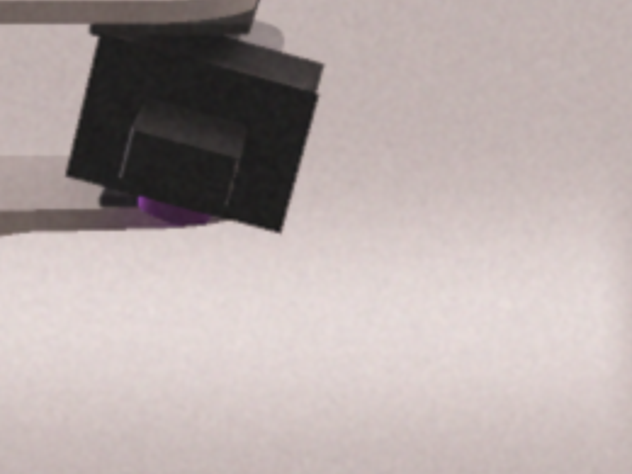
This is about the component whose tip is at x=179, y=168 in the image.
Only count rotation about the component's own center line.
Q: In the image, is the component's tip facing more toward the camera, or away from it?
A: toward
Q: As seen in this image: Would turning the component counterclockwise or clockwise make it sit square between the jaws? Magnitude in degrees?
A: counterclockwise, 16.2°
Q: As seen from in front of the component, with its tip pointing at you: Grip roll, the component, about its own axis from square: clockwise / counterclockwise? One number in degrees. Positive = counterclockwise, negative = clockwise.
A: -16.2
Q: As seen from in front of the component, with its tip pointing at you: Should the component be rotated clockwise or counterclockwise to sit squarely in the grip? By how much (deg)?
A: counterclockwise, 16.2°
